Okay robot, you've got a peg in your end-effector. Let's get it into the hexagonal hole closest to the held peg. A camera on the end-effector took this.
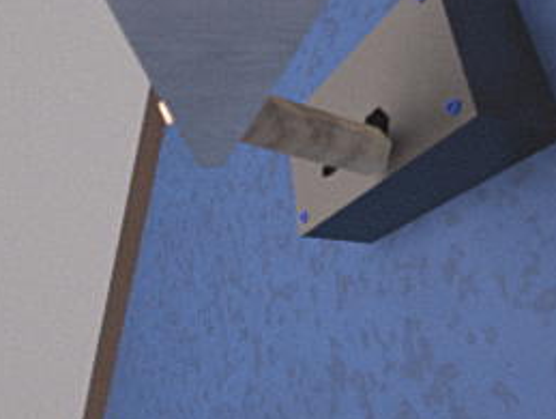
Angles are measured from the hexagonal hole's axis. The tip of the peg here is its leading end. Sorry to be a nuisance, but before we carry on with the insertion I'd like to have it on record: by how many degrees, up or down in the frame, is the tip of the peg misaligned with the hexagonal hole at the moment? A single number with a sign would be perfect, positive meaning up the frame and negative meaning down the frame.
-5°

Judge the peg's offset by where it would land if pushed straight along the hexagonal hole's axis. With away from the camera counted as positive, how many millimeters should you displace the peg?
5 mm

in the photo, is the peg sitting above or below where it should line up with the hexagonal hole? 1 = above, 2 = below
2

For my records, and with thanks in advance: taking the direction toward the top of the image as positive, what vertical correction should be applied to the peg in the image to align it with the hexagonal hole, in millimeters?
+7 mm

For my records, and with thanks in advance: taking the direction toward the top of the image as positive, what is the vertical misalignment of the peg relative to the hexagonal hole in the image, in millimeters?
-7 mm

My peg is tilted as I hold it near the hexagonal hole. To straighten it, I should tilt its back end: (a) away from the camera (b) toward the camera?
a

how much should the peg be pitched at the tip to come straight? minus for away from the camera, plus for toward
+8°
